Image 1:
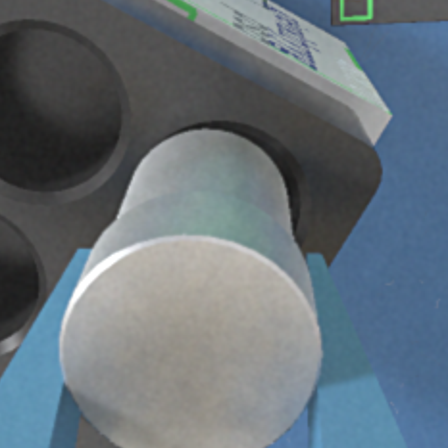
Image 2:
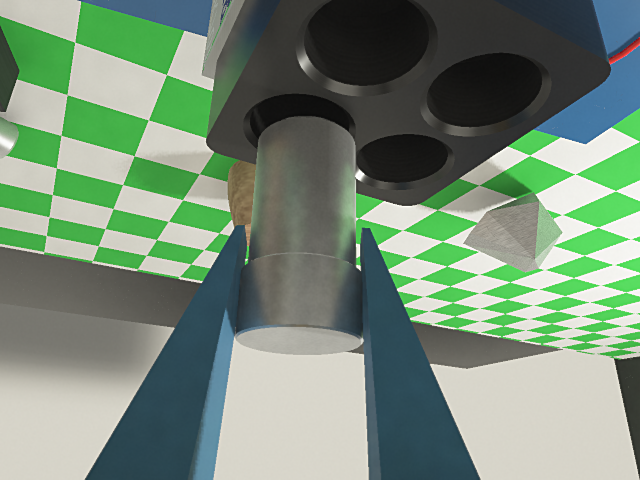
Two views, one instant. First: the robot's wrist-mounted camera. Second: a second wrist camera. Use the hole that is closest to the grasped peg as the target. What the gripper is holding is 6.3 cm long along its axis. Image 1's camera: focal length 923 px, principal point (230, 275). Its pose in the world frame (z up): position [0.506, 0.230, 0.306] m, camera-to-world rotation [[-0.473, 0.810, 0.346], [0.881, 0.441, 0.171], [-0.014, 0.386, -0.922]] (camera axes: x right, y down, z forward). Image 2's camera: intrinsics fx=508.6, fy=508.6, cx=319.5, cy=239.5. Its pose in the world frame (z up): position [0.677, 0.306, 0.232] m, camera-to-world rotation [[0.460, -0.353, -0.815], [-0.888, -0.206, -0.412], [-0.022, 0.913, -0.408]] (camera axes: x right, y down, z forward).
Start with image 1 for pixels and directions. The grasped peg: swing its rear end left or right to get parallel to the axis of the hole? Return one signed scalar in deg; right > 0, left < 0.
0.0
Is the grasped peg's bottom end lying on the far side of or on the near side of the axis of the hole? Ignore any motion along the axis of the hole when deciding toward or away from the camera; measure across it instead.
near side
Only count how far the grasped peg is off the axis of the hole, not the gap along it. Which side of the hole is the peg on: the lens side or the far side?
the lens side
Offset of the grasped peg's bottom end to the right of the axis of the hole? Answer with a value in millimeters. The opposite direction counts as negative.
-2.5
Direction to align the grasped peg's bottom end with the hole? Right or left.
right
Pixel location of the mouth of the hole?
(220, 209)
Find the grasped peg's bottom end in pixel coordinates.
(208, 204)
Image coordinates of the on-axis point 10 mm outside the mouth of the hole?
(219, 227)
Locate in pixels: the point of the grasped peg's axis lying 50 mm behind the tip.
(195, 317)
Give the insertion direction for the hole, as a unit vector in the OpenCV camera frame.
[0.01, -0.39, 0.92]
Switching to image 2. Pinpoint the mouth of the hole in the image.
(299, 131)
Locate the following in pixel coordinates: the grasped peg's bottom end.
(307, 142)
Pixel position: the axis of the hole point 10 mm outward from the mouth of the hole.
(298, 158)
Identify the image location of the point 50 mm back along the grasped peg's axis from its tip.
(301, 296)
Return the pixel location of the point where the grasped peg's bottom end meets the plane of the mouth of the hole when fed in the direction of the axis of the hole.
(307, 135)
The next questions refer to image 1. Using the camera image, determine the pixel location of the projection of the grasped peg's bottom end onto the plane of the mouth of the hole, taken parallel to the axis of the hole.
(208, 200)
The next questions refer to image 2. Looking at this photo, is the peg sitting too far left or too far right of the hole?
It's sitting too far right.
